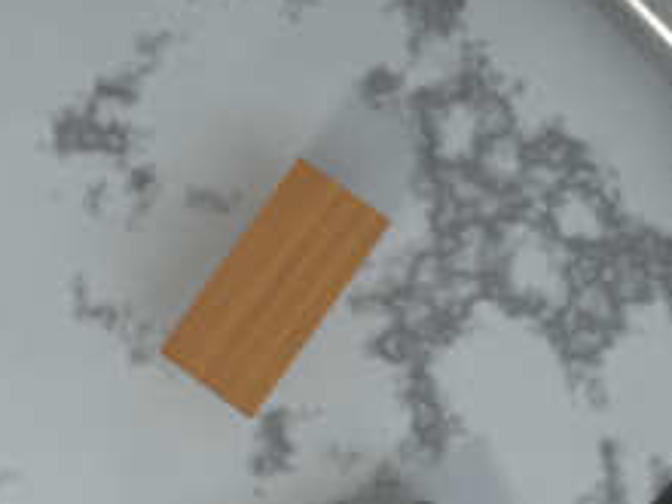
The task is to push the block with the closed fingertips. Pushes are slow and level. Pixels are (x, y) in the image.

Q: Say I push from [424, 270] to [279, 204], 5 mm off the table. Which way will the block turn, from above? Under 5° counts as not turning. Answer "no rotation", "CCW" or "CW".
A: CCW

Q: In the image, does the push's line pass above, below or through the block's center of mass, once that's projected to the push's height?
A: Above it
